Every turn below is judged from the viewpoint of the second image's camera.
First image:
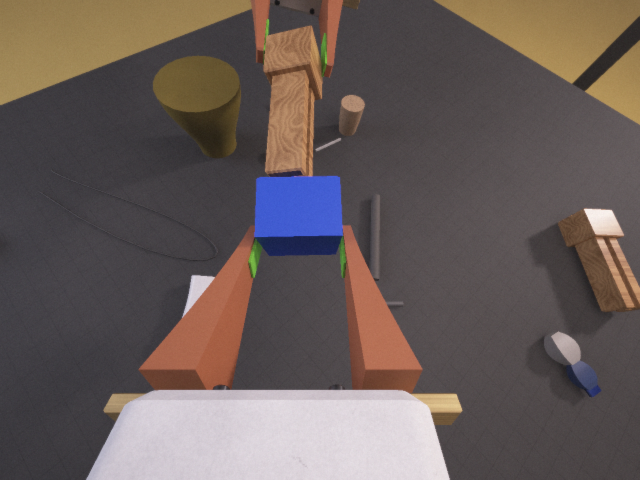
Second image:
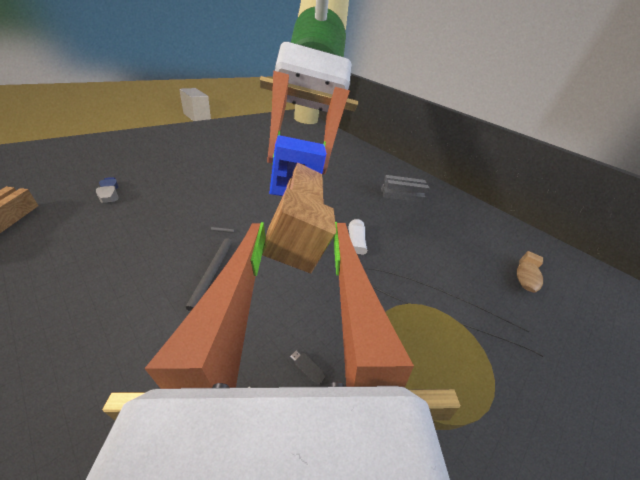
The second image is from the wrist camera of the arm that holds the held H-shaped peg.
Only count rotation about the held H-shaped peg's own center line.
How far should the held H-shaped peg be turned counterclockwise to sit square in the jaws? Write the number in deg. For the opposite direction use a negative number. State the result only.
+26.5
